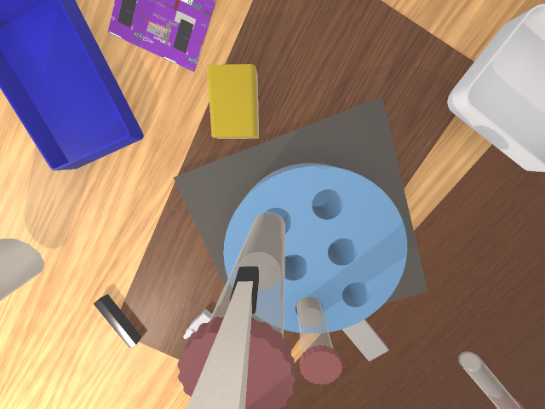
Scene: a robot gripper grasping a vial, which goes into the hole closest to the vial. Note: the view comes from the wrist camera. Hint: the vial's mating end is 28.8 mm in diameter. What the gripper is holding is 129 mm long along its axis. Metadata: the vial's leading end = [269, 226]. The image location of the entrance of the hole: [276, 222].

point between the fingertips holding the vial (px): [251, 310]
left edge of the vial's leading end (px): [254, 225]
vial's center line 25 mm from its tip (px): [266, 238]
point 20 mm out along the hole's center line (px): [276, 228]
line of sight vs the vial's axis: 21°

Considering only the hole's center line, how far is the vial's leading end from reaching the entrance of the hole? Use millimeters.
Hard to tell from this far: about 22 to 45 mm. A closer look would help.
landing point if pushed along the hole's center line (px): [270, 214]

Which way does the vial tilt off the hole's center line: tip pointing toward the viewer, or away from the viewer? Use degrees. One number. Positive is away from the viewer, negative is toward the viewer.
-2

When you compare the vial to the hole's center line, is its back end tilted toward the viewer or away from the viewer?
away

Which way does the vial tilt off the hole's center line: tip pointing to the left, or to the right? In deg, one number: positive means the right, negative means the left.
2

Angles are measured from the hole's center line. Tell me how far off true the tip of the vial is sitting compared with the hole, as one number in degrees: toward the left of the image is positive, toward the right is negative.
-2°

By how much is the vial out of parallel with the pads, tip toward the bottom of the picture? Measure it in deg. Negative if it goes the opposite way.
-3

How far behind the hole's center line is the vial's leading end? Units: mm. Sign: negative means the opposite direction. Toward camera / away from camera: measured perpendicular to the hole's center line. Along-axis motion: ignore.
-7.8

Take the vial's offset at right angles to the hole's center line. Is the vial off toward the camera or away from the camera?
toward the camera
